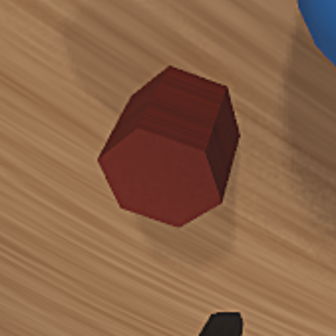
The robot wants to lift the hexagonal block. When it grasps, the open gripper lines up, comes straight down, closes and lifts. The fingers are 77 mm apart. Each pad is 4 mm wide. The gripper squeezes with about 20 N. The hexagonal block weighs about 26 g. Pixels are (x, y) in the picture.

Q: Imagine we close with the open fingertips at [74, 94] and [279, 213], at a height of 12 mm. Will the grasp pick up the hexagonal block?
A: Yes.
